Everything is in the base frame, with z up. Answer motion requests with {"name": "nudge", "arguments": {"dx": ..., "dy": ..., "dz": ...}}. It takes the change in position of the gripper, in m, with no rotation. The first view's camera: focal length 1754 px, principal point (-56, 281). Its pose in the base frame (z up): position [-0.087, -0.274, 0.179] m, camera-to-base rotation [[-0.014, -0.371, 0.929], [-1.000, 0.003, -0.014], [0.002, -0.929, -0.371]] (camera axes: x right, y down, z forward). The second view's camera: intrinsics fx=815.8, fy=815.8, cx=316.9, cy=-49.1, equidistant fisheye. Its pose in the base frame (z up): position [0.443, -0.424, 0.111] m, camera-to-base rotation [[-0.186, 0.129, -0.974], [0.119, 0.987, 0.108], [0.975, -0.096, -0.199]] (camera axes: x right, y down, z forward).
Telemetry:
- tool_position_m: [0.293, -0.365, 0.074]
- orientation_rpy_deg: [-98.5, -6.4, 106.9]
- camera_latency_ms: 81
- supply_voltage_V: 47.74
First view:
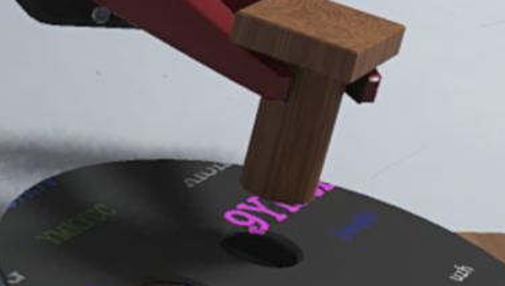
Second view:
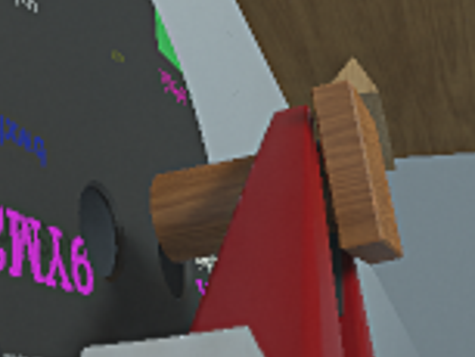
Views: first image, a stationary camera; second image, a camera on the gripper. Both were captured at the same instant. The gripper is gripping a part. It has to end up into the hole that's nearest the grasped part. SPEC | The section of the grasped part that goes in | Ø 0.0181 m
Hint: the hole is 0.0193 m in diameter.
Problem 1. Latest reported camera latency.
81 ms
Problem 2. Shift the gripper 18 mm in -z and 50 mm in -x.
{"name": "nudge", "arguments": {"dx": -0.050, "dy": 0.000, "dz": -0.018}}
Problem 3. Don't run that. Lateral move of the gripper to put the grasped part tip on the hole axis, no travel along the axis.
{"name": "nudge", "arguments": {"dx": -0.001, "dy": 0.001, "dz": 0.000}}
